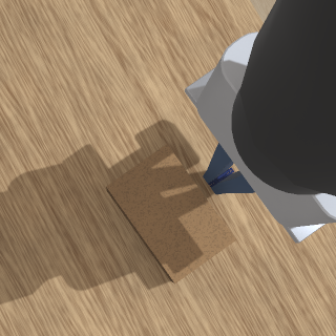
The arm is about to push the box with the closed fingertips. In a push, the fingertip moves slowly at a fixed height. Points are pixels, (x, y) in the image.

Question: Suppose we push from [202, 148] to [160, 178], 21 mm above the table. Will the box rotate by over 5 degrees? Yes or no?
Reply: Yes
